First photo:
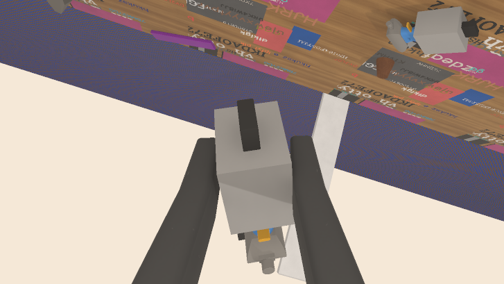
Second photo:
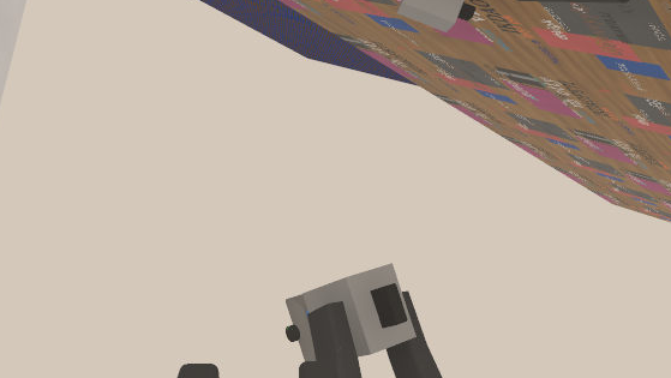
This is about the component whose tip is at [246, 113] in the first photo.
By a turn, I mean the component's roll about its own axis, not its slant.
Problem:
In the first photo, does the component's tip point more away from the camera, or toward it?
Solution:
toward

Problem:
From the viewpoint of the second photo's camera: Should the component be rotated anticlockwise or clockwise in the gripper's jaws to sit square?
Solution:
clockwise

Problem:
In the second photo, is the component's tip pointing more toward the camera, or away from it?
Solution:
toward

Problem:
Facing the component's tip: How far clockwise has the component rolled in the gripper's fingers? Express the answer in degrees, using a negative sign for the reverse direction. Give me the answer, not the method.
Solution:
-8
